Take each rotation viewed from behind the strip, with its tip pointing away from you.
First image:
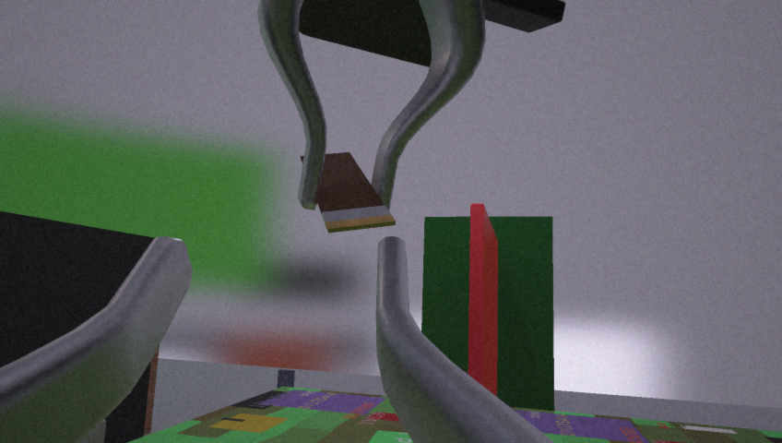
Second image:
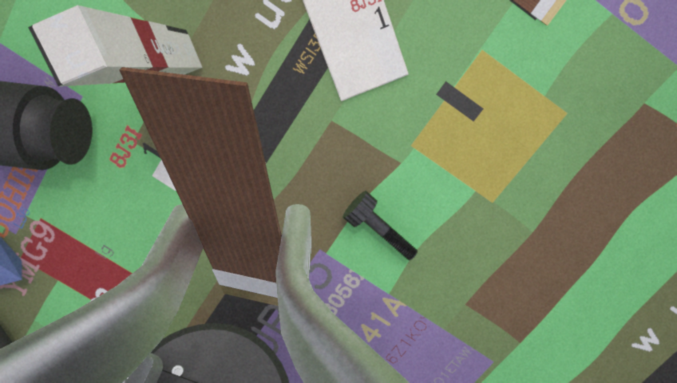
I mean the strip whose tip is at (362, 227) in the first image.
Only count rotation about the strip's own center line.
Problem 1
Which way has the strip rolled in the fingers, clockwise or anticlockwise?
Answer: Clockwise
